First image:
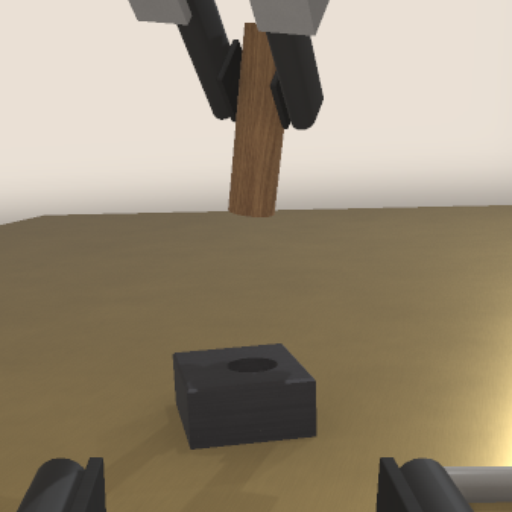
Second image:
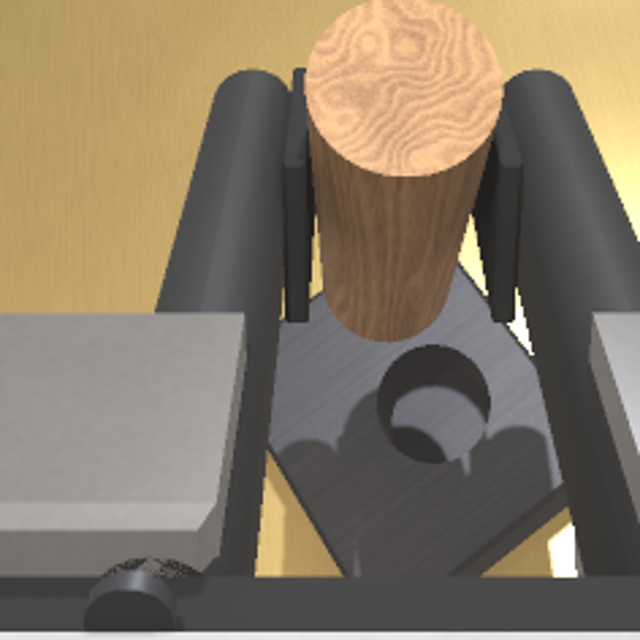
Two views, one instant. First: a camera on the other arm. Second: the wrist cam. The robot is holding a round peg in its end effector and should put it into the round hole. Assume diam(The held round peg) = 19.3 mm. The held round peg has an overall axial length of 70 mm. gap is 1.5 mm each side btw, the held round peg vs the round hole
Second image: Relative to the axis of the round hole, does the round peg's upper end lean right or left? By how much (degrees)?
right, 9°

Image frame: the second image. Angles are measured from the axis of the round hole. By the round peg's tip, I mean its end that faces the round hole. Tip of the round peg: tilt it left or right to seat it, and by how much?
Right by 9°

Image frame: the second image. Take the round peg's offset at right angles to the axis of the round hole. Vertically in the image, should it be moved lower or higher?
Lower

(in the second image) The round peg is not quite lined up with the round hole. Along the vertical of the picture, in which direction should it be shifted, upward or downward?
Downward

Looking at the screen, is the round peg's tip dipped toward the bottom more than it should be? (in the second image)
No

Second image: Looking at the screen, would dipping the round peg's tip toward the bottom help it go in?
Yes
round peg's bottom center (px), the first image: (251, 212)
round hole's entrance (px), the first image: (252, 364)
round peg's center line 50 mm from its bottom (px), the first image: (264, 81)
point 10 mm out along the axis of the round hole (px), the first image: (251, 342)
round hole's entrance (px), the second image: (433, 402)
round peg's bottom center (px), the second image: (386, 277)
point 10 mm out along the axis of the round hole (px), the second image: (427, 391)
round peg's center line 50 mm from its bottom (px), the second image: (397, 156)
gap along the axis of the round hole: 64 mm
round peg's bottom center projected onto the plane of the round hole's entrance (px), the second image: (431, 375)
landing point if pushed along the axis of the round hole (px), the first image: (256, 361)

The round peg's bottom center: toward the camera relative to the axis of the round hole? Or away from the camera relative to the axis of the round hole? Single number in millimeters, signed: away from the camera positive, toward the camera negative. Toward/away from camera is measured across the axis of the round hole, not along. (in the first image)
+5

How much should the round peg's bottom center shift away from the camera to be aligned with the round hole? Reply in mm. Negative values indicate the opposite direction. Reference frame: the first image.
-5
